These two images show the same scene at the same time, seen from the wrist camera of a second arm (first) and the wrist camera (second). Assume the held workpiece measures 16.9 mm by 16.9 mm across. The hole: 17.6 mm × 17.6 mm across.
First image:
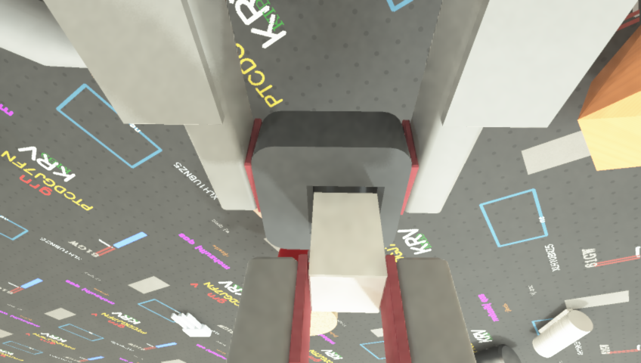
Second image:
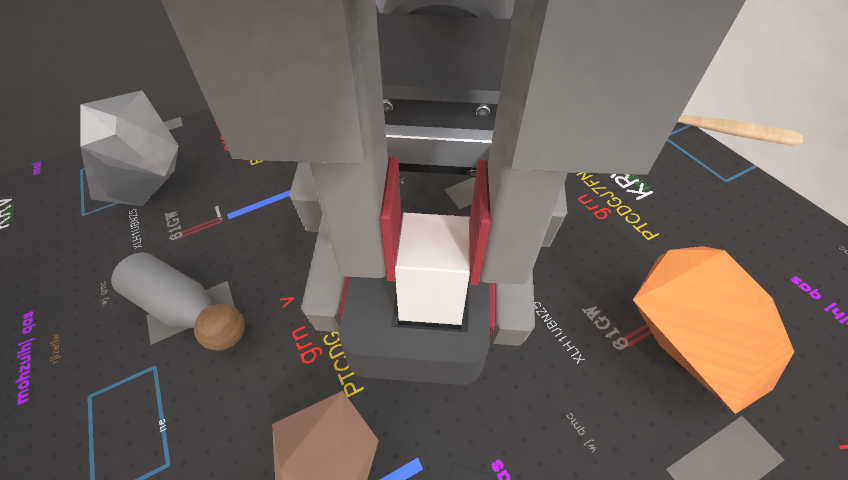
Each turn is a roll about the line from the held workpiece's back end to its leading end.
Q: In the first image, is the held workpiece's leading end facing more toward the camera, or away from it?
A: away
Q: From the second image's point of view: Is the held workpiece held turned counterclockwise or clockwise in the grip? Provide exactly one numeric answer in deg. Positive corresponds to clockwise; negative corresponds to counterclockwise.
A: 2
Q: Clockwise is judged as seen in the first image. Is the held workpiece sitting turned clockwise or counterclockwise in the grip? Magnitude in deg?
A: clockwise, 2 deg
